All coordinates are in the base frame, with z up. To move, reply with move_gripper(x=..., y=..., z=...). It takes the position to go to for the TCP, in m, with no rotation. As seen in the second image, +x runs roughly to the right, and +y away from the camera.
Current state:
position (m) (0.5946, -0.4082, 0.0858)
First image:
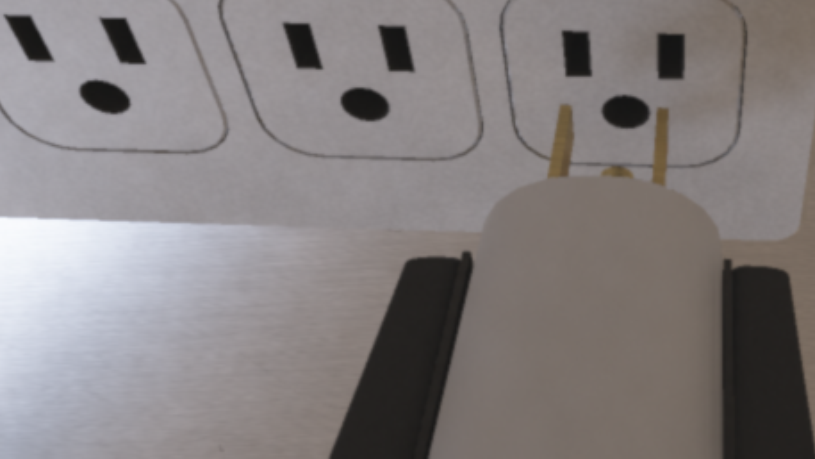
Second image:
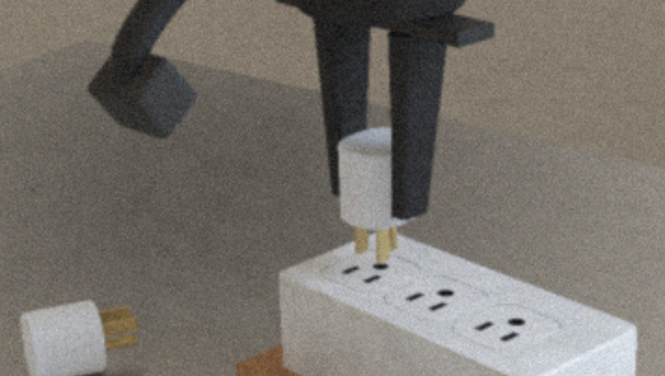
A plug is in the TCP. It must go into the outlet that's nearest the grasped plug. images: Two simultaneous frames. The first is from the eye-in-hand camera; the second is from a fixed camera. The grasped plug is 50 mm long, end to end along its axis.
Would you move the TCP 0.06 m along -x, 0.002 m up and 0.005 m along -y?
move_gripper(x=0.5346, y=-0.4132, z=0.0878)
